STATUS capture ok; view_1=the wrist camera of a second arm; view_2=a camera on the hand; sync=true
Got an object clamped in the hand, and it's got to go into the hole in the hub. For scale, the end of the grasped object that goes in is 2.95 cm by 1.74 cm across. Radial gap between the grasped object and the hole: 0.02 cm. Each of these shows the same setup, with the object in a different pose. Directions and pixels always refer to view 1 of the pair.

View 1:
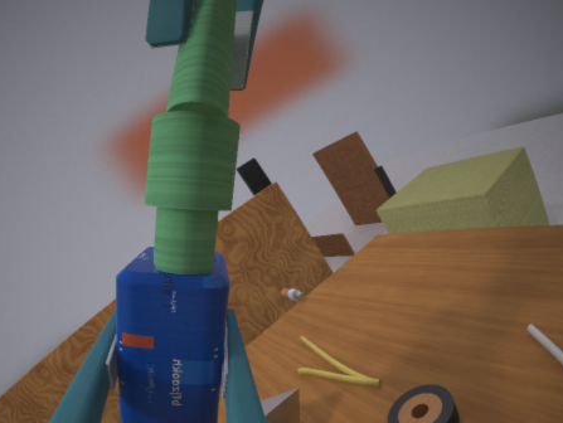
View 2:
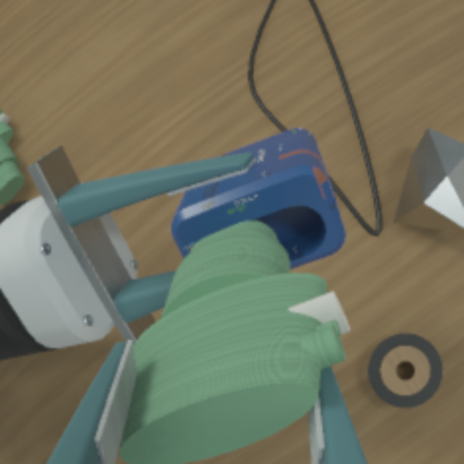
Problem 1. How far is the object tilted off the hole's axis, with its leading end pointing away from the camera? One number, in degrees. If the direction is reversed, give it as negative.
0
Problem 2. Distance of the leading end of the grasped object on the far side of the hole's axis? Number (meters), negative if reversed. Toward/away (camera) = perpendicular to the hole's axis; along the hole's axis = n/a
-0.015
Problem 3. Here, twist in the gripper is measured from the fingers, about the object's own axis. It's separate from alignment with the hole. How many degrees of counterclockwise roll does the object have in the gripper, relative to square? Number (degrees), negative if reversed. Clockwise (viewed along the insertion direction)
26
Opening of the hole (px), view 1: (190, 256)
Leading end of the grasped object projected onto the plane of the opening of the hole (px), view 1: (183, 264)
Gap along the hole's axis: 0.000 m

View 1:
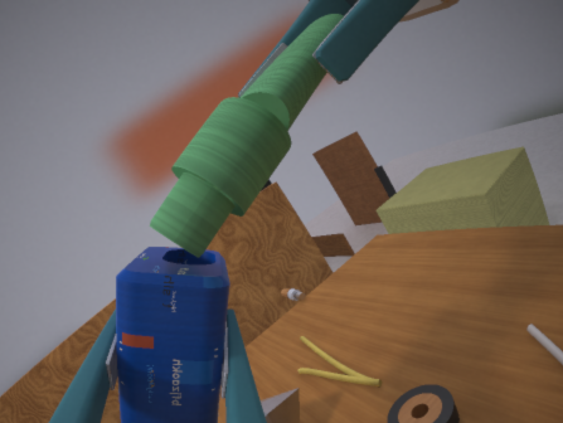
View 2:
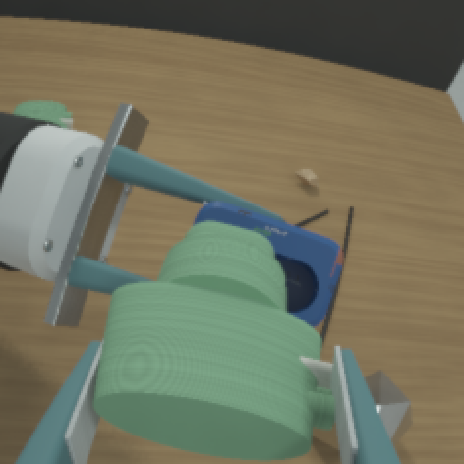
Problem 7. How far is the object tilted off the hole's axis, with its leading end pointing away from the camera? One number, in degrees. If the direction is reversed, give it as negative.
-7
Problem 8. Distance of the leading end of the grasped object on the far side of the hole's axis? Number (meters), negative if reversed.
-0.017
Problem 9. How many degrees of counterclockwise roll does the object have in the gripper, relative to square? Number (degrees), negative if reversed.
-13
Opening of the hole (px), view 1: (190, 256)
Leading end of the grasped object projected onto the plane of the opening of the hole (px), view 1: (172, 265)
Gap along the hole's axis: 0.007 m

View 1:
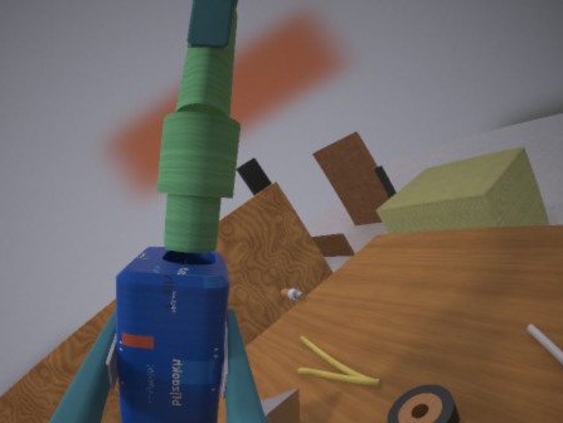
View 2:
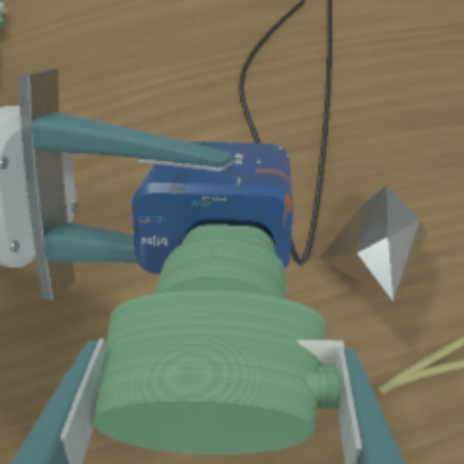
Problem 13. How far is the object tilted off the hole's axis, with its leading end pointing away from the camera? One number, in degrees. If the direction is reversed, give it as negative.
0
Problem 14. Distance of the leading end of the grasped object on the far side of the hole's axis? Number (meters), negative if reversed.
0.000
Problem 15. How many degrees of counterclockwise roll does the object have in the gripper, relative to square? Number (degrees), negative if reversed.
0
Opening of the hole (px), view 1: (190, 256)
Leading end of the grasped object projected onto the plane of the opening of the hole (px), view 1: (190, 256)
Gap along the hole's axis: 0.004 m

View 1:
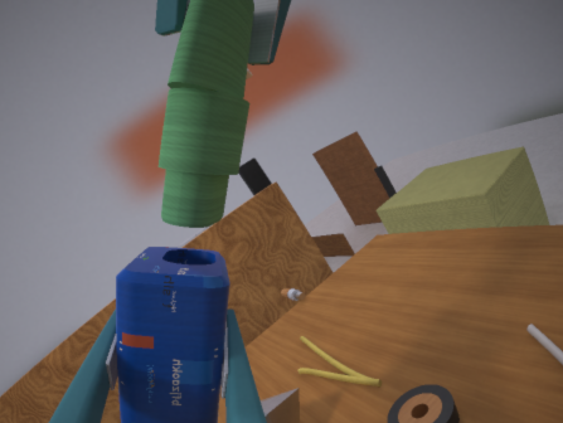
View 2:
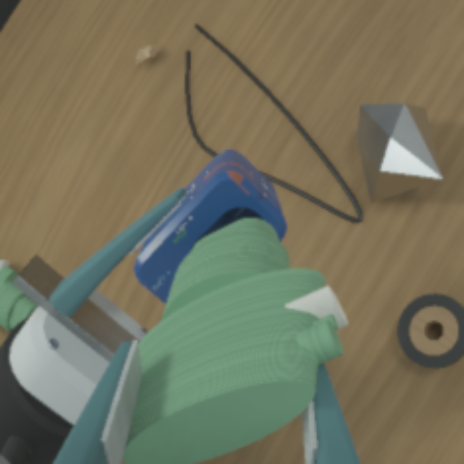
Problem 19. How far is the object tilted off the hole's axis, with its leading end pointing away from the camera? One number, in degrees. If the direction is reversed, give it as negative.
8
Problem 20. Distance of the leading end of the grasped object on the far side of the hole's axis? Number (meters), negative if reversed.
0.003
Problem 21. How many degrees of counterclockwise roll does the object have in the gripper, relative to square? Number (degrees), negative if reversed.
30
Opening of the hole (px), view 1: (190, 256)
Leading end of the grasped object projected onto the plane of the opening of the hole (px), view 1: (190, 254)
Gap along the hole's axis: 0.013 m

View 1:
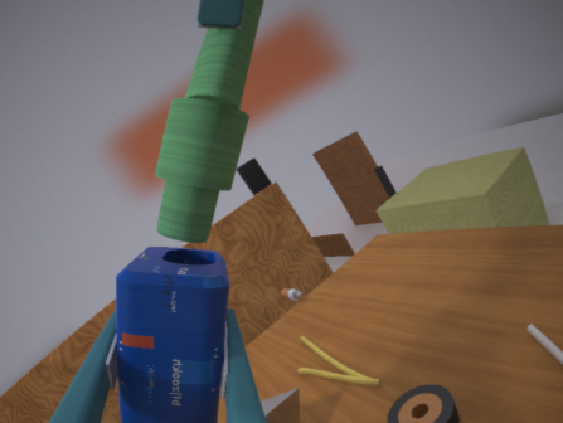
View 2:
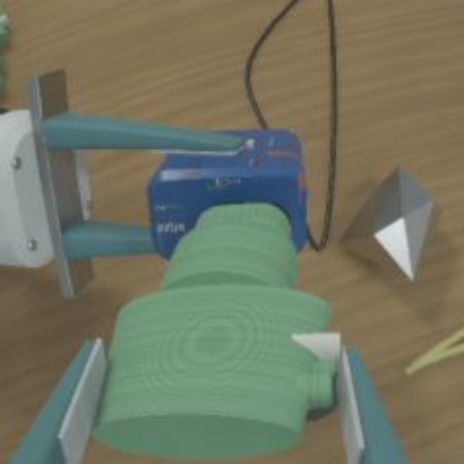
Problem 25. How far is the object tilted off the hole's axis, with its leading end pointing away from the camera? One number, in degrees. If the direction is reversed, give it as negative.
6
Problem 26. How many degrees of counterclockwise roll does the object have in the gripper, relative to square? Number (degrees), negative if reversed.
9
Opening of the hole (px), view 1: (190, 256)
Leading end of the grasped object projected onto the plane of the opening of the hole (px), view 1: (180, 255)
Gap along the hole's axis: 0.008 m
